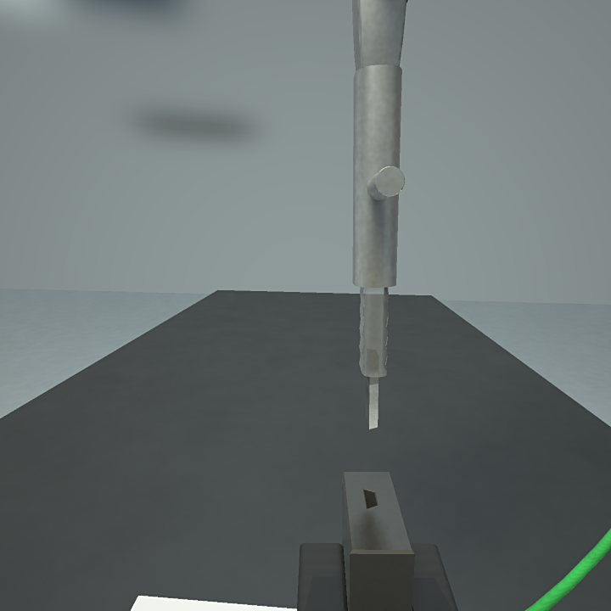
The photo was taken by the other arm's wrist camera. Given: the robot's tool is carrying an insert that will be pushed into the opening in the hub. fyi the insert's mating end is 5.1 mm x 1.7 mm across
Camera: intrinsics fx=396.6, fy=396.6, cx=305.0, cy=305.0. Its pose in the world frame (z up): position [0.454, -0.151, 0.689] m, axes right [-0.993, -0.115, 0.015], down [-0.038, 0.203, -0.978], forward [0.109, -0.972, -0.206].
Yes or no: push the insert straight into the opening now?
Yes. It's lined up and straight, so guide it straight in.
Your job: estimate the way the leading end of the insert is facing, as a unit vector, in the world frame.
[-0.03, 0.00, -1.00]
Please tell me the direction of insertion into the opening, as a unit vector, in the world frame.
[-0.03, 0.00, -1.00]
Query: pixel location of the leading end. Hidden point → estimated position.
[371, 422]
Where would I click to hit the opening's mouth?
[370, 497]
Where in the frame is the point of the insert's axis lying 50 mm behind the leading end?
[376, 145]
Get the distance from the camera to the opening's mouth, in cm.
8.9 cm
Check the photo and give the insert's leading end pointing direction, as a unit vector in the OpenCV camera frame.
[0.02, 0.98, 0.21]
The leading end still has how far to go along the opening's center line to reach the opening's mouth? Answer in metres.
0.016 m
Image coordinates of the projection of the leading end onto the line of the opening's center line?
[371, 422]
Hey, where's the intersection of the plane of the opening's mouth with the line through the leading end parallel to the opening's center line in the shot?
[370, 497]
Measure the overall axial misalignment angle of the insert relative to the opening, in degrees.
0°
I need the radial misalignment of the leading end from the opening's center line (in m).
0.000 m
